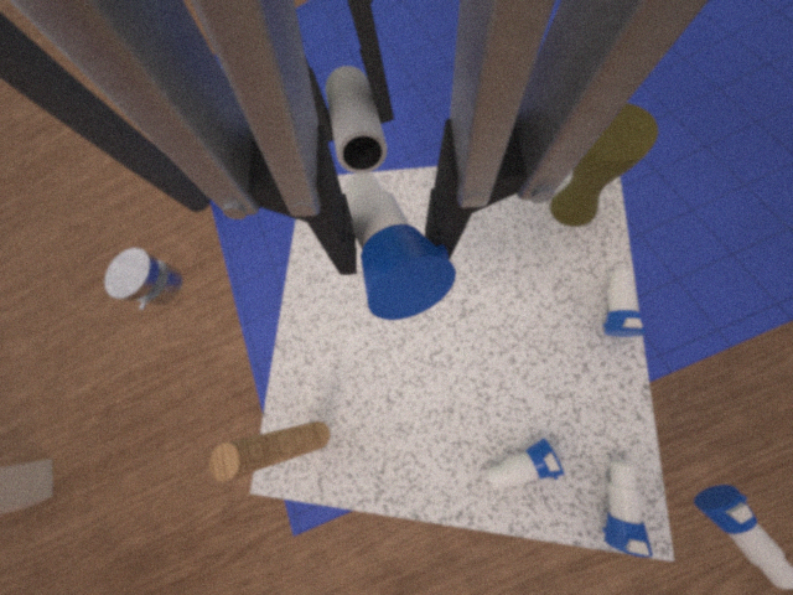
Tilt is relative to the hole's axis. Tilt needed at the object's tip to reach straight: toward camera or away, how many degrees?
Toward, 8.9°

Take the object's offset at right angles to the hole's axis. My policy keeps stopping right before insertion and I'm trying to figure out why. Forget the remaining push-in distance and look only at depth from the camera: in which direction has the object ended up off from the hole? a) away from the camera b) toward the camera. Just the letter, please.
a

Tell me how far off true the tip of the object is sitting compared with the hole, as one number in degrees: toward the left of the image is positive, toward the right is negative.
9.6°

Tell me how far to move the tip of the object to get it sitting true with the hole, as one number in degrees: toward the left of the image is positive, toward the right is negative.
-9.6°

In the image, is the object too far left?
Yes

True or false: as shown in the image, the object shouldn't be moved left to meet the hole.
True
